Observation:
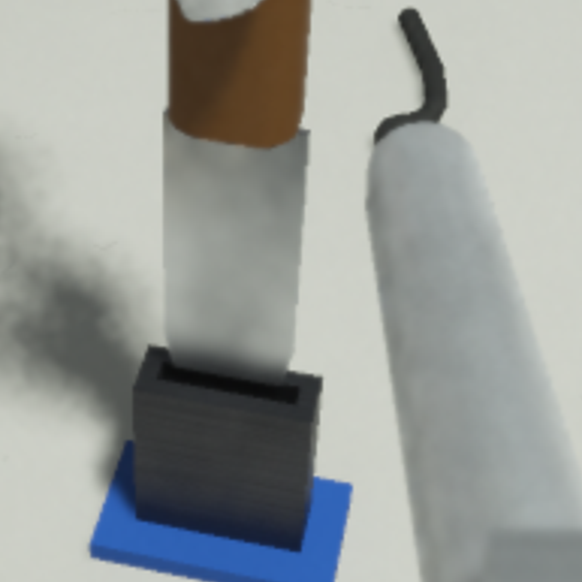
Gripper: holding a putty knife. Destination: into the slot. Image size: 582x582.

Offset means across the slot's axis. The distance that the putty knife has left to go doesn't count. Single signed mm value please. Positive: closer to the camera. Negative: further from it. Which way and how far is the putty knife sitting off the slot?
-1.1
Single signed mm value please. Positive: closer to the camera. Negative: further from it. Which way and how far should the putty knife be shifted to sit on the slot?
1.1
